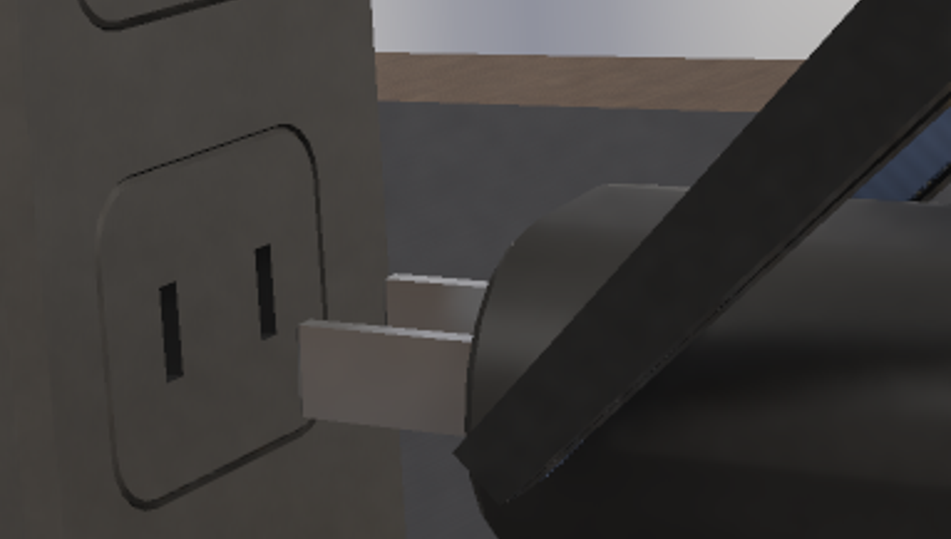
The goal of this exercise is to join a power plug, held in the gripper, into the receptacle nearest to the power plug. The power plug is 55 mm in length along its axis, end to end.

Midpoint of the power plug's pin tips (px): (345, 343)
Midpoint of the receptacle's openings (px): (219, 311)
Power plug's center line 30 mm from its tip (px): (785, 387)
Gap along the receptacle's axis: 14.3 mm
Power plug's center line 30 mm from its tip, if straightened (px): (775, 376)
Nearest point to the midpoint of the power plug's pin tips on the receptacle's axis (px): (394, 324)
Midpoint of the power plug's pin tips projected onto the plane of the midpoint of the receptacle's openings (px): (167, 329)
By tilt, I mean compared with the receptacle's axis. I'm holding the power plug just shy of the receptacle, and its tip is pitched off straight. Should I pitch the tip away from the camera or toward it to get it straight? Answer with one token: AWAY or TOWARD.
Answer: AWAY
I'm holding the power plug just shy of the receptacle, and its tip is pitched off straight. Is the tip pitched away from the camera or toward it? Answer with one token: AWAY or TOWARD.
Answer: TOWARD
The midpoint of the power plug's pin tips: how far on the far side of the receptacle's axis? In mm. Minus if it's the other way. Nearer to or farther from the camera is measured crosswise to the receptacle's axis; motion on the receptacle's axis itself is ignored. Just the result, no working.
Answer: -6.6
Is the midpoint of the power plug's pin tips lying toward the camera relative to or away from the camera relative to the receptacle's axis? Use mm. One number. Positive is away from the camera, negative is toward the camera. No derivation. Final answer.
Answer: -6.6
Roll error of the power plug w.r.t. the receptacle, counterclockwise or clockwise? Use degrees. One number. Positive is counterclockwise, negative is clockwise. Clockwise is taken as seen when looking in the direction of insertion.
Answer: 1
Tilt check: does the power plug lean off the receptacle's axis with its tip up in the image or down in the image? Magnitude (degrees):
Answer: Up, 1°
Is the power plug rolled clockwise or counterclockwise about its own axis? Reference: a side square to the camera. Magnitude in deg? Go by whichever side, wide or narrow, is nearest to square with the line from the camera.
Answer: Counterclockwise, 17°
